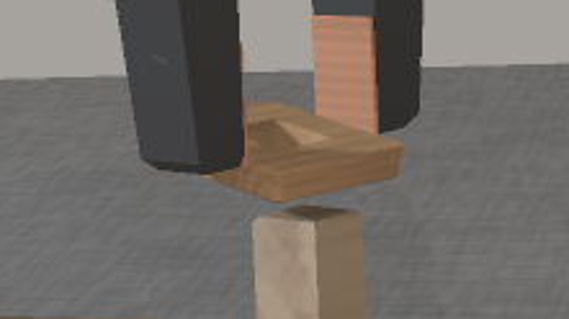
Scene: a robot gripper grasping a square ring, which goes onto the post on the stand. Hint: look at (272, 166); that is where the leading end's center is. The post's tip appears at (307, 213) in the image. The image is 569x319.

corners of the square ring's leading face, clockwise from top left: (143, 156), (268, 132), (402, 177), (276, 204)
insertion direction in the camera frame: [0.07, 0.97, 0.24]
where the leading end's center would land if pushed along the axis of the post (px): (274, 210)

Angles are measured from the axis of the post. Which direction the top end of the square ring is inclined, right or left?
It is inclined to the right.

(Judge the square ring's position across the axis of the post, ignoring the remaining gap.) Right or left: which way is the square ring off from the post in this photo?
It's off to the left.

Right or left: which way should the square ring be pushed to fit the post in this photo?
It should be pushed to the right.

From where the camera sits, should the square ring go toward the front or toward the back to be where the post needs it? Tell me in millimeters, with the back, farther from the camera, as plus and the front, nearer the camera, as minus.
-3 mm

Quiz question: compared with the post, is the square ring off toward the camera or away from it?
Away from it
